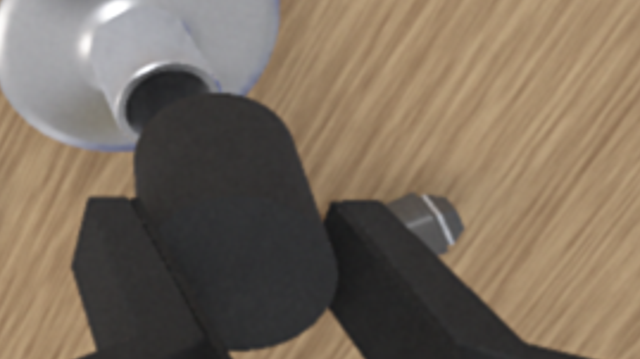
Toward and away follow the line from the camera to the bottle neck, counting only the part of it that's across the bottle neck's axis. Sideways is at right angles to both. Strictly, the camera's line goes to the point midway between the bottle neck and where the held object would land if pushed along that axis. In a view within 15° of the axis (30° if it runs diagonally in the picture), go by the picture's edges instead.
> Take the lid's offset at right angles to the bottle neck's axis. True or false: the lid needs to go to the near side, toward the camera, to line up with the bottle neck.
False

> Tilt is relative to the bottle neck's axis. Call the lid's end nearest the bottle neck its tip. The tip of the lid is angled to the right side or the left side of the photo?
It is angled to the right side.

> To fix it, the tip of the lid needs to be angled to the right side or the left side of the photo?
It needs to be angled to the left side.

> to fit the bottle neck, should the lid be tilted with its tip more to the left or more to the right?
left

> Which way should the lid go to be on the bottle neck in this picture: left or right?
left

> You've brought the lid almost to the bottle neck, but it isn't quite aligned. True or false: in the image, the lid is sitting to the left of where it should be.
False

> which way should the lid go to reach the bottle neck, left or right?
left

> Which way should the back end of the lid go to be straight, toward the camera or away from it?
Away from the camera, by 10°.
